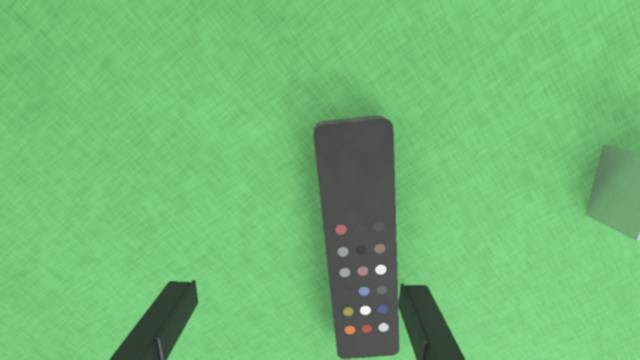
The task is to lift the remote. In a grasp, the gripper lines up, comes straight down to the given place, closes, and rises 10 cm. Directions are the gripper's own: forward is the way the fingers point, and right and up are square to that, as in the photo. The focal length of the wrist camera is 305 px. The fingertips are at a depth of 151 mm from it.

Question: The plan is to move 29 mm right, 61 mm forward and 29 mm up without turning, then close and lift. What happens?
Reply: It's held firmly, and lifts cleanly.

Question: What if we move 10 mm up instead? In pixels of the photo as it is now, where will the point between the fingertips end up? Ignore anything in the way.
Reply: [298, 275]
